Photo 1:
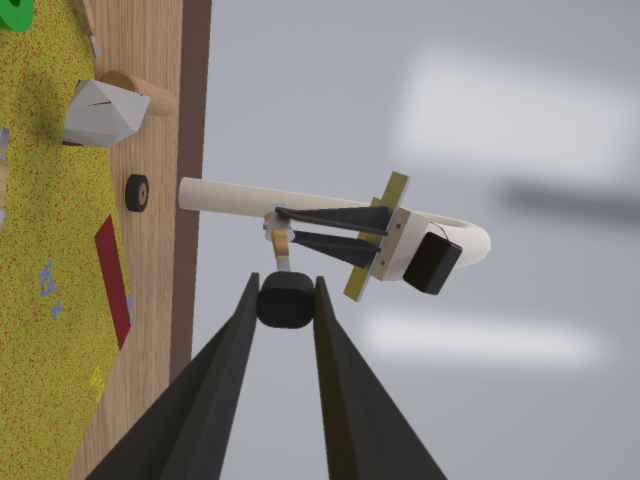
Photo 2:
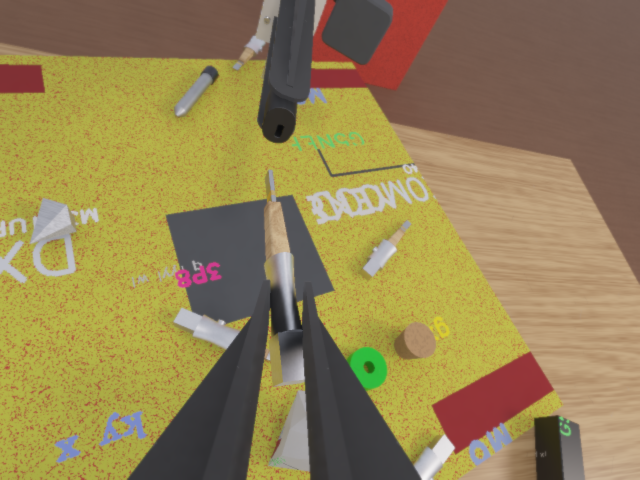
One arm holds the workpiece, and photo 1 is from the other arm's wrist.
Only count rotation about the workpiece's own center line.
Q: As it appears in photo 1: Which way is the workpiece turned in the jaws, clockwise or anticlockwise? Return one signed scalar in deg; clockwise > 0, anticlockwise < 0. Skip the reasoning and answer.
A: -18
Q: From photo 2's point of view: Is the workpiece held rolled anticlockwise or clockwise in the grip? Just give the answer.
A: clockwise
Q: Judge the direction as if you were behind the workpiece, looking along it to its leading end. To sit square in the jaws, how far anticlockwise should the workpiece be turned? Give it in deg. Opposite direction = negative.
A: 18
